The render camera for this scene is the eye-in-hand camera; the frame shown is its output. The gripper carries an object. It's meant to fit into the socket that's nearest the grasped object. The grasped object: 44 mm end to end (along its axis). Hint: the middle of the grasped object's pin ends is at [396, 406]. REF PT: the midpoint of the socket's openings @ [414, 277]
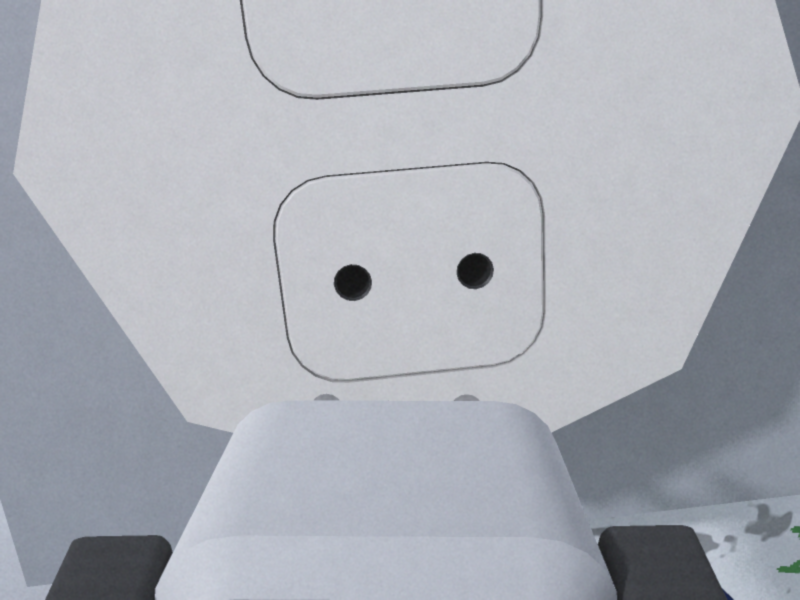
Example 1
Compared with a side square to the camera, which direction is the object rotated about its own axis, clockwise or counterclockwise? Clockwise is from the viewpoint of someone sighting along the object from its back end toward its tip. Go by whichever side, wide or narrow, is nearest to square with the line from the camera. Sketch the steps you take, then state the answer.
Across its tip, its midline runs from [312, 406] to [481, 407]
Square to the camera, that would run from [312, 403] to [481, 410]
So it's rolled about 2° counterclockwise
=> counterclockwise
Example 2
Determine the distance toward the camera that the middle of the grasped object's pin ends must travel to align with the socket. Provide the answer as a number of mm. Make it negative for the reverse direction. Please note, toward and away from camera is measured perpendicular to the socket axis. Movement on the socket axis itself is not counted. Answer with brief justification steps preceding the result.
Tip at [396, 406], socket at [414, 277]
Gap along the axis ≈ 16.1 mm
Pushed straight in, it lands at [389, 361]
Its miss has a component of 75.8 px away from the camera
Scale that way ≈ 5.99 px/mm
Offset = 75.8 / 5.99 = 12.7 mm
=> 12.7
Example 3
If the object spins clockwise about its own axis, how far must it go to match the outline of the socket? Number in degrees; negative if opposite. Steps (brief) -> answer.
Across its tip, its midline runs from [312, 406] to [481, 407]
Matched to the socket, that would run from [312, 412] to [481, 401]
So it's rolled about 4° clockwise
=> -4
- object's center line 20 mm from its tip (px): [393, 493]
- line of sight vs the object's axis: 28°
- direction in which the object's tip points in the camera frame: [0.01, -0.31, 0.95]
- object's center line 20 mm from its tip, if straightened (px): [410, 490]
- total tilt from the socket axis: 5°
